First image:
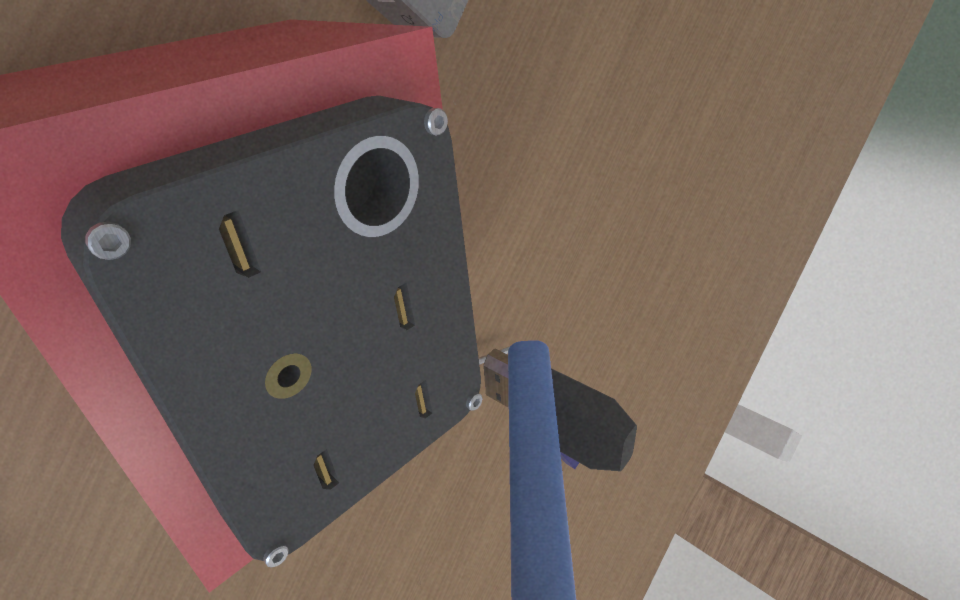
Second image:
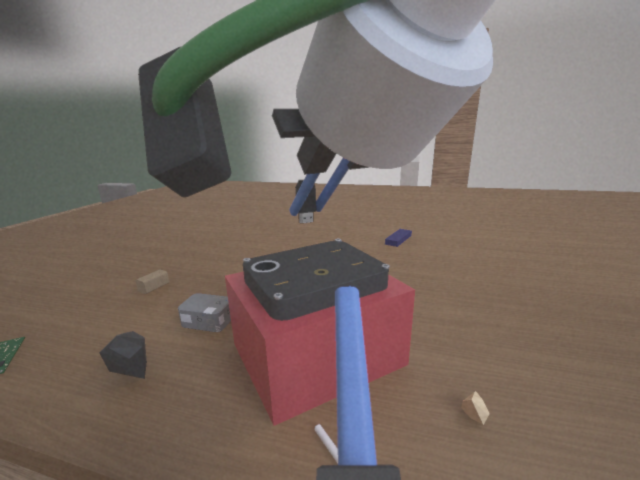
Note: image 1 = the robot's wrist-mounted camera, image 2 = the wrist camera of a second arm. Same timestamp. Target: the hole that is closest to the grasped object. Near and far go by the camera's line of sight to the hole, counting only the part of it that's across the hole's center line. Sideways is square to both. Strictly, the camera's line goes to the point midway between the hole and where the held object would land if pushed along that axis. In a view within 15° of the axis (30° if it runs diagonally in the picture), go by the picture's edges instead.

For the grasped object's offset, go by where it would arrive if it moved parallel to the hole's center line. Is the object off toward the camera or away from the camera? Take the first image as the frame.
away from the camera
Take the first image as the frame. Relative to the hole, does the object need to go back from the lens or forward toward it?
Forward toward the lens, 4 mm.
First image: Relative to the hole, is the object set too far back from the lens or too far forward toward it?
Too far back from the lens, 4 mm.
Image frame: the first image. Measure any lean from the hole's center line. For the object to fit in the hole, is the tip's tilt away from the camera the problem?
No
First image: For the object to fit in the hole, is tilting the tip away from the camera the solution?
Yes
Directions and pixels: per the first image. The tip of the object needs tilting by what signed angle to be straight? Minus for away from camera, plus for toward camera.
-5°
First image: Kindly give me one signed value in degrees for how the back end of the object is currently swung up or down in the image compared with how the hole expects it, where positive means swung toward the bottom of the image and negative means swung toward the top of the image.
-3°
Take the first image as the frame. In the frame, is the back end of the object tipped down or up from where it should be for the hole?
up
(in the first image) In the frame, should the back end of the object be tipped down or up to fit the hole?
down
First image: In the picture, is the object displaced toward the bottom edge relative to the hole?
Yes
